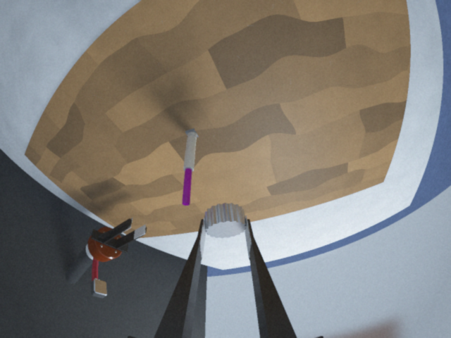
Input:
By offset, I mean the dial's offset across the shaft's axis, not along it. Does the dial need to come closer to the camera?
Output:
Yes.

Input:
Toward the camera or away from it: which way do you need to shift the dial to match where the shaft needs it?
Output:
Toward

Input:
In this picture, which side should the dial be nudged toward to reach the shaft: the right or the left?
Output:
It should be nudged toward the left.

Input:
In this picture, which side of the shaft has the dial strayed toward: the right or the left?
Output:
It has strayed toward the right.

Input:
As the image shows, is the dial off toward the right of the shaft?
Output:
Yes

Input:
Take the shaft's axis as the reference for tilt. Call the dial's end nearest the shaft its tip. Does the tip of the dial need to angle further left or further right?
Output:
Further right

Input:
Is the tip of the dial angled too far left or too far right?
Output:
Too far left

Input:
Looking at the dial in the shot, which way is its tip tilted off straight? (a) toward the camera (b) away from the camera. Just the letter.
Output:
b

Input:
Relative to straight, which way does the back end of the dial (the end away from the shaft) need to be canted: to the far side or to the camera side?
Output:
Far side
